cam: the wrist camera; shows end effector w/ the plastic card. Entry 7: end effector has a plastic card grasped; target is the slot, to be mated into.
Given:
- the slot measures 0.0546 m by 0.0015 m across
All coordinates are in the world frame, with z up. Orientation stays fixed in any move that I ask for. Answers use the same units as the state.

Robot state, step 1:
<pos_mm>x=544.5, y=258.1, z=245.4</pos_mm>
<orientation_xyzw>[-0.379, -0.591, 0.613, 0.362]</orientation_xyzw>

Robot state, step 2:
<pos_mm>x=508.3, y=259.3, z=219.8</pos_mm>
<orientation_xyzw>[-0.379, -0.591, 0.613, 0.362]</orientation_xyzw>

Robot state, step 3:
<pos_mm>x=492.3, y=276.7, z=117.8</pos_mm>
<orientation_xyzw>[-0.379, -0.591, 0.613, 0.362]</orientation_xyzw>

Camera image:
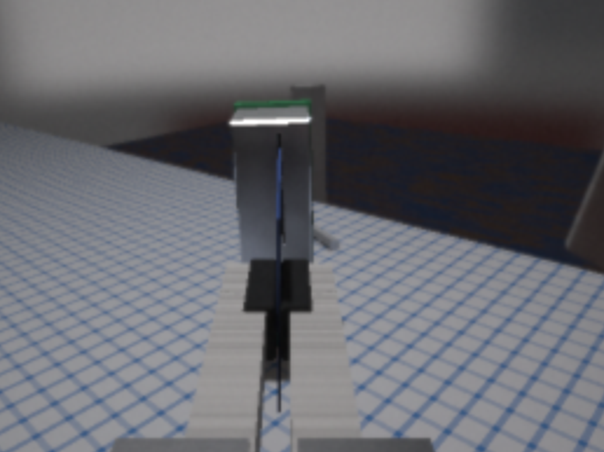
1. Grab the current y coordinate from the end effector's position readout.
276.7
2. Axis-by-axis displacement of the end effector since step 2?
x=-16.0, y=17.4, z=-102.0
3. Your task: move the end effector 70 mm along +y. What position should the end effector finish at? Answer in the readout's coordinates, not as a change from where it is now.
x=492.3, y=346.7, z=117.8
